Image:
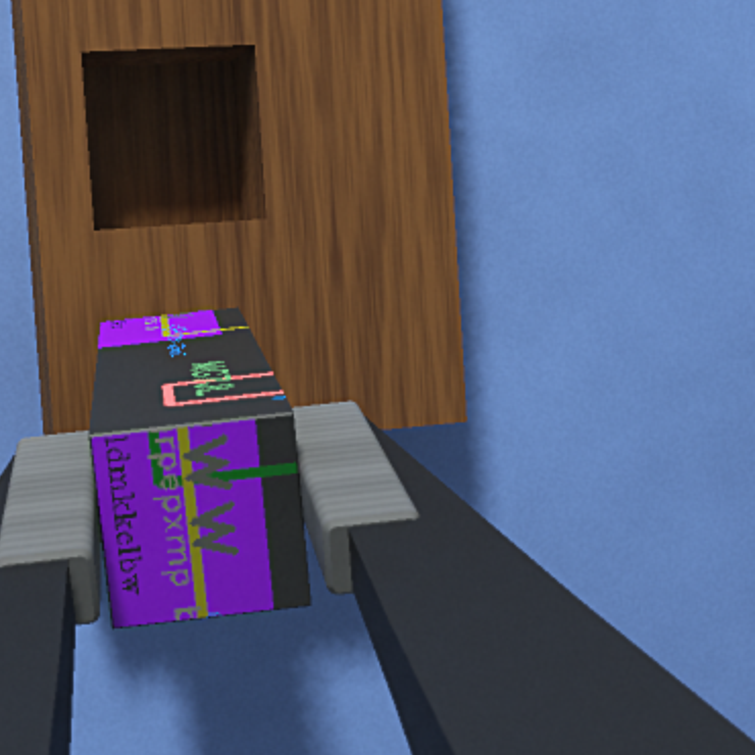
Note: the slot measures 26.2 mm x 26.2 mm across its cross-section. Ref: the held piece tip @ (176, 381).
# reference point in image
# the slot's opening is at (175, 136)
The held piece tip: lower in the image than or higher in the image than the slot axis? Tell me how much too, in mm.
Lower, 36.0 mm

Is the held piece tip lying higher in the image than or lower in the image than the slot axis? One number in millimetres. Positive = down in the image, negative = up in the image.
36.0

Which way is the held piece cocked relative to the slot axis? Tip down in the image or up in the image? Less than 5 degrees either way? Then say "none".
Up

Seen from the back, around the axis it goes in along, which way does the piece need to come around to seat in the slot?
Clockwise

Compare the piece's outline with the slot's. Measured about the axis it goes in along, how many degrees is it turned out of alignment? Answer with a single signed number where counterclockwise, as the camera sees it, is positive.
+3 degrees

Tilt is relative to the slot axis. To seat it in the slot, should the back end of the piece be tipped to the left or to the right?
right

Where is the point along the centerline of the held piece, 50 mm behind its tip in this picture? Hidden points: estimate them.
(194, 482)

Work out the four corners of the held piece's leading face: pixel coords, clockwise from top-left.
(100, 322), (238, 307), (251, 440), (116, 455)

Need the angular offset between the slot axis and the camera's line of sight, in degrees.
11 degrees

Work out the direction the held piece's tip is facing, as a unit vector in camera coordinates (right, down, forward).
[-0.04, -0.16, 0.99]

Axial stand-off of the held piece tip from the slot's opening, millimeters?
Unclear from nearly end-on: probably 0 to 20 mm. A look from the side would help.

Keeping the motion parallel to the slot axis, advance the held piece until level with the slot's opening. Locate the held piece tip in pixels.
(169, 377)

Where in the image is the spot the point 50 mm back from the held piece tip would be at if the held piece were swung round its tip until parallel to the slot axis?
(256, 422)
